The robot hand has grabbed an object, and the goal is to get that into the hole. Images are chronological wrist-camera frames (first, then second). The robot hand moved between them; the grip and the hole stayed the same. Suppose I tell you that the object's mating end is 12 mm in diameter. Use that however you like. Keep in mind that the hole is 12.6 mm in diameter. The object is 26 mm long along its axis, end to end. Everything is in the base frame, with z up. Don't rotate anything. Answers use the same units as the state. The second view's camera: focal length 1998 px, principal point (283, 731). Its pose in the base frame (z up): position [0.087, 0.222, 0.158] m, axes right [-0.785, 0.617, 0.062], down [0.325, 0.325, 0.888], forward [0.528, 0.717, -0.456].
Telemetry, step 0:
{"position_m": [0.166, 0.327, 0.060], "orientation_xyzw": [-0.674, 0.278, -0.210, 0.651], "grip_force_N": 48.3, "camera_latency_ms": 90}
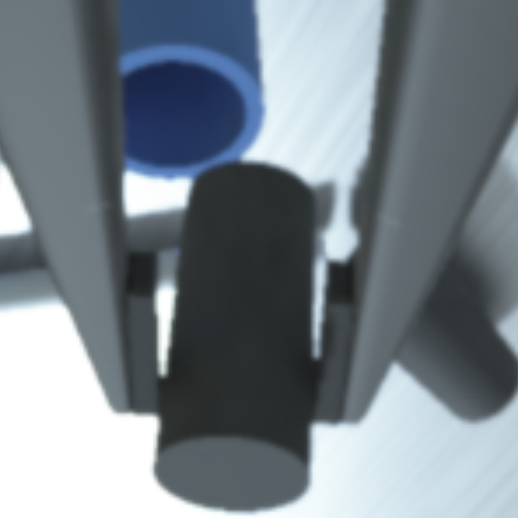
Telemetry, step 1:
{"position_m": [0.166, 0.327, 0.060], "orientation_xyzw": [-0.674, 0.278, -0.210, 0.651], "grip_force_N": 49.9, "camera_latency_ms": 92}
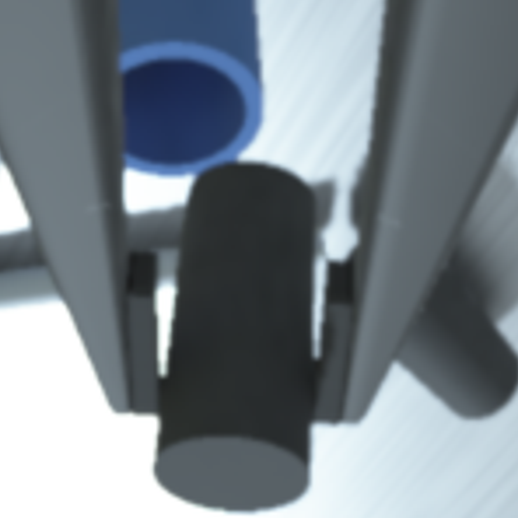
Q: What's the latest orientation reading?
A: [-0.674, 0.278, -0.210, 0.651]
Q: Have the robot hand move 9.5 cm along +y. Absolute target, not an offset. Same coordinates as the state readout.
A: [0.166, 0.422, 0.060]
